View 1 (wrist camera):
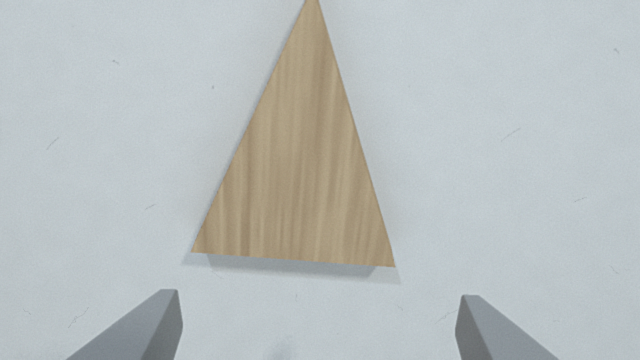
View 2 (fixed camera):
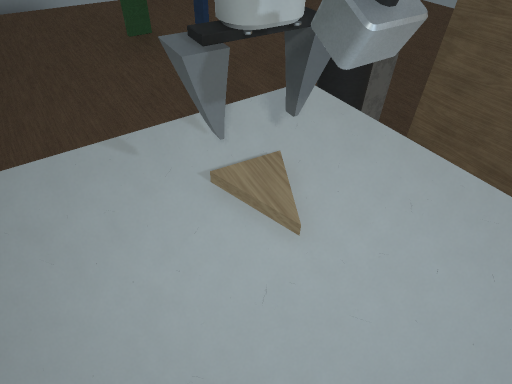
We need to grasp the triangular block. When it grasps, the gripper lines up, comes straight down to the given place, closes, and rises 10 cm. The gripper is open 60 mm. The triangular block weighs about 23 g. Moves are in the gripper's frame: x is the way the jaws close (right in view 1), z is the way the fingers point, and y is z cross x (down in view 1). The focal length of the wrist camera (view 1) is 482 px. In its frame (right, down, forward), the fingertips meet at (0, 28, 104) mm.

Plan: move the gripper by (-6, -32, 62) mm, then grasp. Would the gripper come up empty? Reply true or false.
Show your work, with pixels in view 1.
Open fingertips: (201, 79) and (402, 83)
Their height above the table: 5 mm
Way in: clear.
The fingers overlap it by 7 mm from their tips.
Width at the pads: 26 mm
Once gripped, the pads press on it about 20° from head-on.
Weight: about 23 g
Center of mass: (299, 176), 31 mm horizontally from the middle of where it's gripped
The pads can hold that.
Answer: false

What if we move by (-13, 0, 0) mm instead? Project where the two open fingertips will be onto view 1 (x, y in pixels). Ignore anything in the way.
(120, 306) and (397, 311)

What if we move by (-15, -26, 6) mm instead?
(101, 187) and (396, 193)

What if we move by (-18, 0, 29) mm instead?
(143, 230) and (366, 235)

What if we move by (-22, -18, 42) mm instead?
(135, 151) and (352, 155)

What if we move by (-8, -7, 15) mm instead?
(161, 240) and (415, 244)
